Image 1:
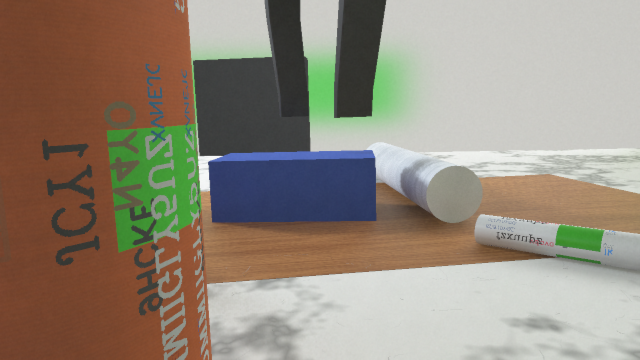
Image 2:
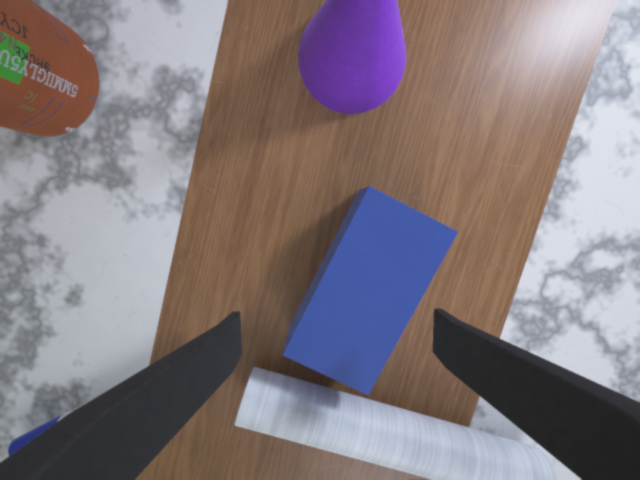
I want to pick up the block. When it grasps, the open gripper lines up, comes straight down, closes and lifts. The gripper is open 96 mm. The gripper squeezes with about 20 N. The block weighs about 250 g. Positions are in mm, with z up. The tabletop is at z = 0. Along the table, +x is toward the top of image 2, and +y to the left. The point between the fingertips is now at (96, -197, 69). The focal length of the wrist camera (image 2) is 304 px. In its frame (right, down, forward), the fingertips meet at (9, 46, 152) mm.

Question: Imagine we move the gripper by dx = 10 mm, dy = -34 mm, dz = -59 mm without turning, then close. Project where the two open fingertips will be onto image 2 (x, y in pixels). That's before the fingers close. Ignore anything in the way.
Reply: (310, 283) and (449, 281)

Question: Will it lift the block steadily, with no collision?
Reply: No.
